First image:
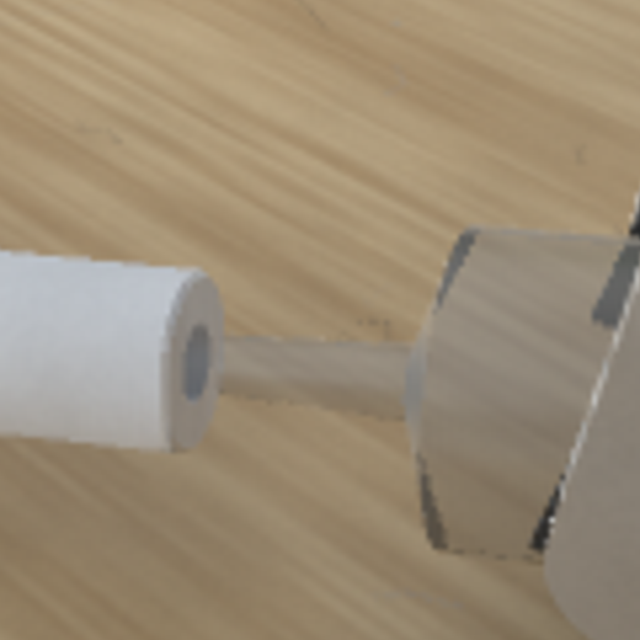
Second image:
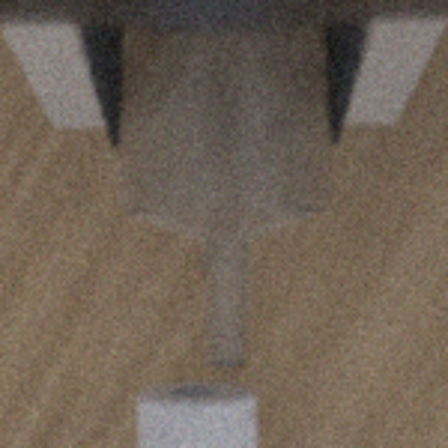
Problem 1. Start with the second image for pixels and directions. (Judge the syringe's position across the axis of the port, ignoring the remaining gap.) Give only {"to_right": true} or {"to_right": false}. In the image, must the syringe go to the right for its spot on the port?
{"to_right": false}
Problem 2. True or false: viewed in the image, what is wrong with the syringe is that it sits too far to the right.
True
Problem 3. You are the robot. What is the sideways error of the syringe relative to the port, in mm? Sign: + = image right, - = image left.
+3.3 mm
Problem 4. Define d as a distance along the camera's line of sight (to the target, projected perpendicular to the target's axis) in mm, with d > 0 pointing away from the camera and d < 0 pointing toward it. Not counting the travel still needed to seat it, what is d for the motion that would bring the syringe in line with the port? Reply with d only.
3.0
